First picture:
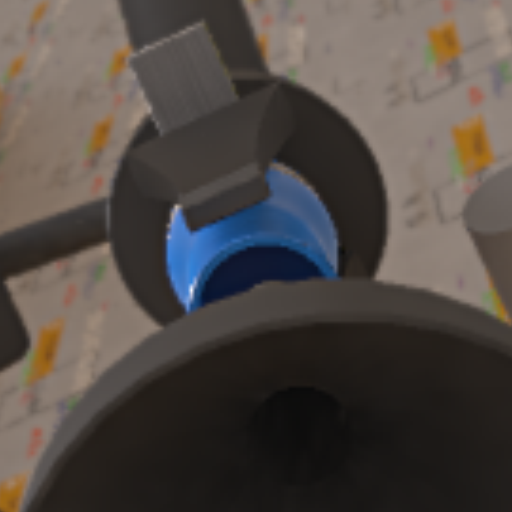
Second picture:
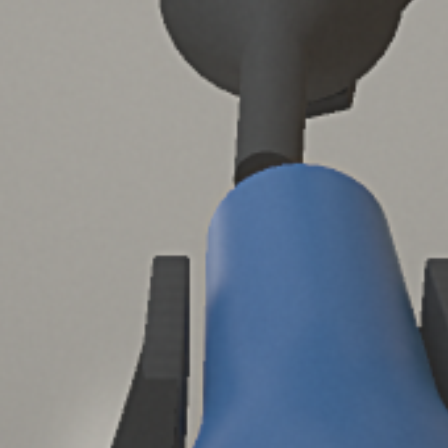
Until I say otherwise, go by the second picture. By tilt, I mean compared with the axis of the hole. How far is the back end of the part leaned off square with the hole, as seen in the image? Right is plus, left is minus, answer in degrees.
5°
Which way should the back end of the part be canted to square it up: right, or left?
It should be canted left.
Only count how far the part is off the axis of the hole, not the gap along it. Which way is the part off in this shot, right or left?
It's off to the left.
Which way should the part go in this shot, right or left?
It should go right.
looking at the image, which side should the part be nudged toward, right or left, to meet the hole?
right
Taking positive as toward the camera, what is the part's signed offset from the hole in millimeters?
-1.2 mm
